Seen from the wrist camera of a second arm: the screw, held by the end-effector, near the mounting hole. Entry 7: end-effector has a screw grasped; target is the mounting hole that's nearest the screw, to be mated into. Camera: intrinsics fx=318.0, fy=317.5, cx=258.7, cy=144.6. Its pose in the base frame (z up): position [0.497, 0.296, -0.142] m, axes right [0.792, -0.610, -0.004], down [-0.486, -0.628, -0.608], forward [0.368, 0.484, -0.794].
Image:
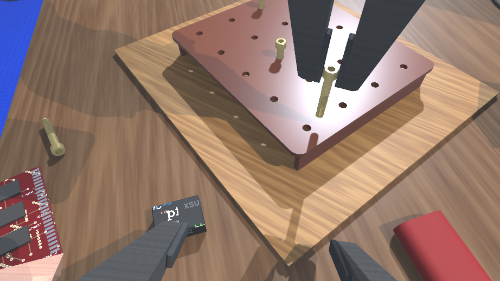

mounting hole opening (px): (306, 127)
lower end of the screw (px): (319, 115)
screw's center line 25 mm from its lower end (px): (330, 73)
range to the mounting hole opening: 15.5 cm
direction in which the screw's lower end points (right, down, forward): [-0.03, 0.61, 0.80]
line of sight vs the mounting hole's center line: 41.2°
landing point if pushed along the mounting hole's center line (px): (317, 124)
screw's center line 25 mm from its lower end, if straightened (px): (328, 73)
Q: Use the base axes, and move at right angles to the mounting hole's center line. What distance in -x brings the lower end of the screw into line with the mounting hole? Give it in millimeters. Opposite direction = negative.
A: 5.8
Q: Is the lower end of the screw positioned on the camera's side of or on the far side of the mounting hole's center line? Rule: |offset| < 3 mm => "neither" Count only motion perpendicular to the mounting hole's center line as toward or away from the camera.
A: far side
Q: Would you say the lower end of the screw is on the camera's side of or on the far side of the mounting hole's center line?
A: far side
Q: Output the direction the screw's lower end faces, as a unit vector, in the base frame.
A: [-0.02, 0.02, -1.00]
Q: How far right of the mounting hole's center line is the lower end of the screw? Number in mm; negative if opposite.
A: 4.7
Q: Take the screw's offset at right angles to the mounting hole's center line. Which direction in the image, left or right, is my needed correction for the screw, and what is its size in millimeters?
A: Left, 4.7 mm
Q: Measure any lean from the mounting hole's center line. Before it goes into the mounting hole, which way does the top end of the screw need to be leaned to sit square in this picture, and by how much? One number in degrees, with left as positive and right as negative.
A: 1.7°
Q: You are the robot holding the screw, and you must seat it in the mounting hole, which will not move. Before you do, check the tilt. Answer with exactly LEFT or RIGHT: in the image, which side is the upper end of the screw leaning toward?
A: RIGHT
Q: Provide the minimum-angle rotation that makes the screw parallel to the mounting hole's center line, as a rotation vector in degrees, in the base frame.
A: [-1, -1, 0]
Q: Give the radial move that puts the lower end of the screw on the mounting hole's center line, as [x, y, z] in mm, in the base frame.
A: [-5.8, 1.4, 0.0]
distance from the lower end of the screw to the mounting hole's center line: 6.0 mm
